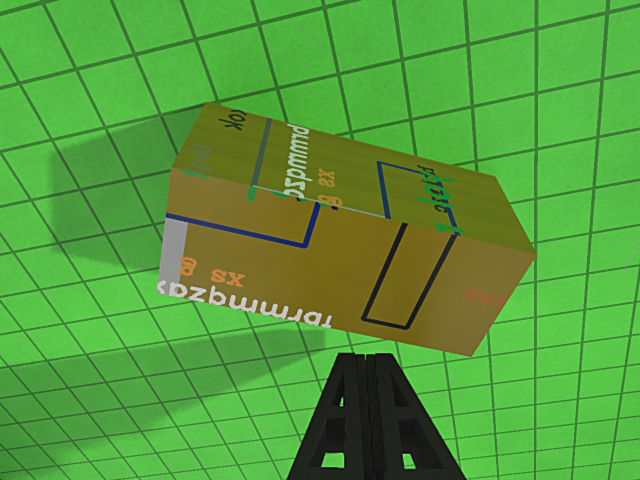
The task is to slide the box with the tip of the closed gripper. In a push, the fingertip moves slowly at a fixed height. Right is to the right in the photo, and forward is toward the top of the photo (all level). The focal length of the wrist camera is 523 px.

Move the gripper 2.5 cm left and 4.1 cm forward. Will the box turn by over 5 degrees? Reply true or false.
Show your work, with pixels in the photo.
The push goes from (364, 363) to (247, 222).
In the photo, it goes mostly up.
The center of mass is at (339, 229).
The push's line passes left of the center of mass.
Pushing up, left of the center of mass, turns it clockwise.
Answer: true
